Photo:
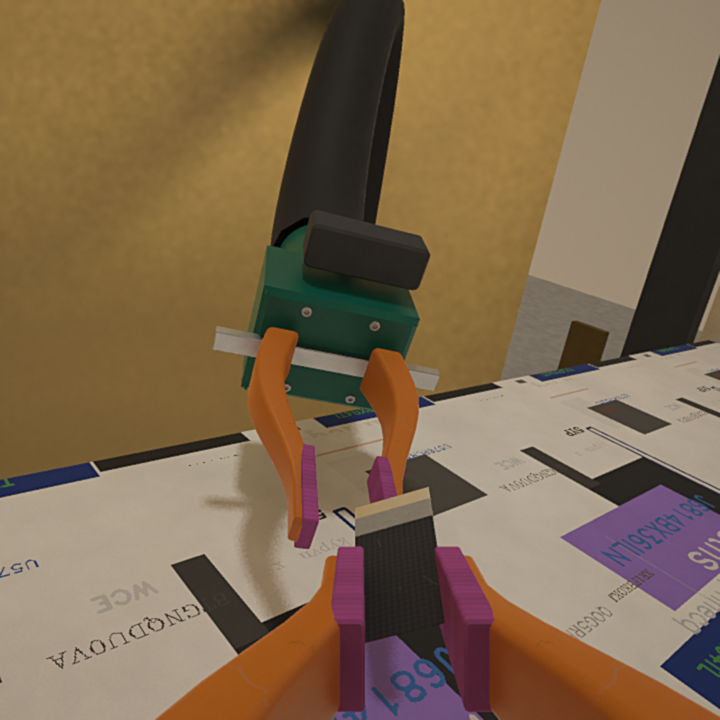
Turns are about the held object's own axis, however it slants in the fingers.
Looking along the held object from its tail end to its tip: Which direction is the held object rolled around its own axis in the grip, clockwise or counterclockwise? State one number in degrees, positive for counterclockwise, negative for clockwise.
20

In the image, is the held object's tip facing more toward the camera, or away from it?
away

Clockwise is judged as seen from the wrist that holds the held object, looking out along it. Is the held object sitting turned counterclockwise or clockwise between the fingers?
counterclockwise
